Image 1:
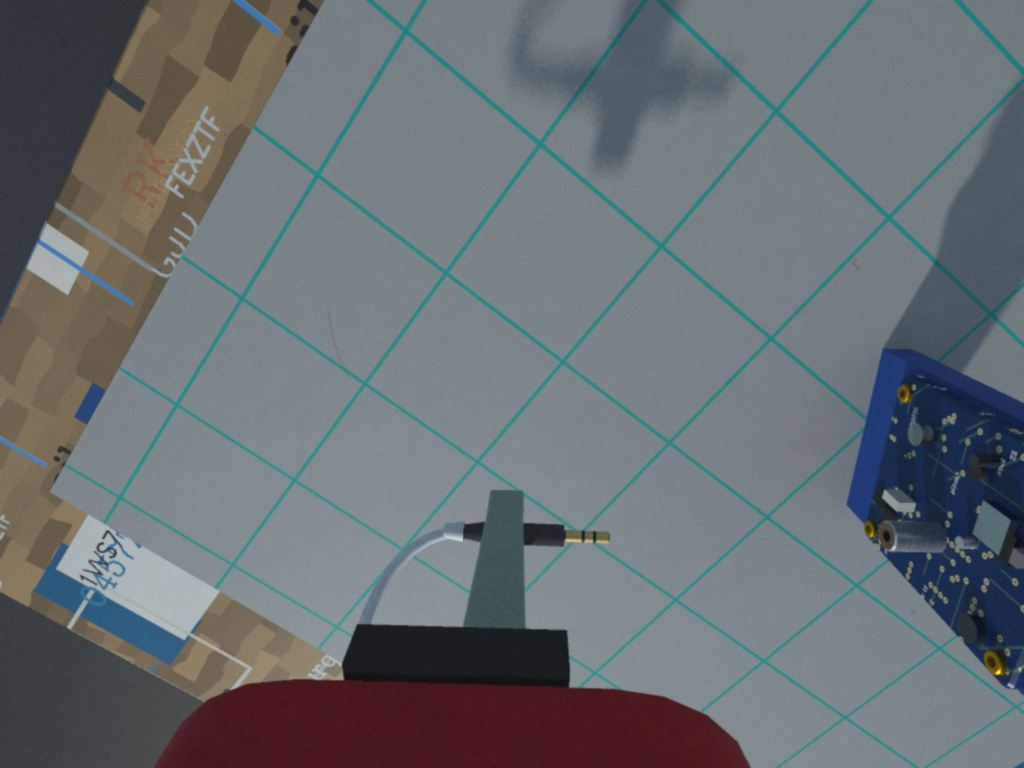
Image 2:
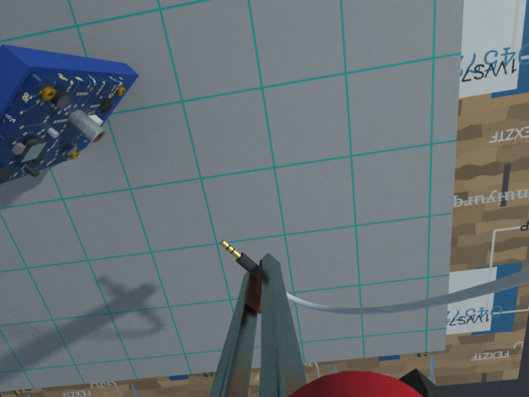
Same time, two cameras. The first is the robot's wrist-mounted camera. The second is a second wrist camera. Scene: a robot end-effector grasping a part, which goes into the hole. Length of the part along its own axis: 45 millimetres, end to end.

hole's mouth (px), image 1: [886, 535]
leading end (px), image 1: [609, 537]
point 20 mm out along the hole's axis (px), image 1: [820, 534]
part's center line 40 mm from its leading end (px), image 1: [478, 532]
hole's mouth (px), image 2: [99, 136]
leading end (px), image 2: [221, 241]
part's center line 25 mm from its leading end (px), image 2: [253, 268]
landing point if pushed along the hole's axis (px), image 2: [95, 137]
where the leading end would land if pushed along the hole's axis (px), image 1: [893, 544]
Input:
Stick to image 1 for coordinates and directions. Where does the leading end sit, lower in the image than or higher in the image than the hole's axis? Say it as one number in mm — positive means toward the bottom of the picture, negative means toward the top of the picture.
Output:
2
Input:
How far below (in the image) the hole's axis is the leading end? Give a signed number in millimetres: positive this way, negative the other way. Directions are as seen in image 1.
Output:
2
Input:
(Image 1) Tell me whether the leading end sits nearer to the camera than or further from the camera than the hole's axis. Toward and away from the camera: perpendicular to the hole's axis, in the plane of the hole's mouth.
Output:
nearer
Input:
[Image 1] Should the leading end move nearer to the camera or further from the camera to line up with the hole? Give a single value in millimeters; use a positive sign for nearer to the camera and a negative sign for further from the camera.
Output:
-3
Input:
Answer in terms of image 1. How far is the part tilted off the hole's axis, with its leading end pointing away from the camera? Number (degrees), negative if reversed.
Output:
1
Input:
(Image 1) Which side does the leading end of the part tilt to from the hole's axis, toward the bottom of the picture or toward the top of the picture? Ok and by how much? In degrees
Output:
down, 1 degree
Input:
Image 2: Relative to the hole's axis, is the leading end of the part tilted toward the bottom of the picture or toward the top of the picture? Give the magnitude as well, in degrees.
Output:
up, 1 degree
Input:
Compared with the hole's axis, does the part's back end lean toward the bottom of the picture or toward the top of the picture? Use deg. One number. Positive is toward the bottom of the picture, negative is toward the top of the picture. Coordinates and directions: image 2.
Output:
1
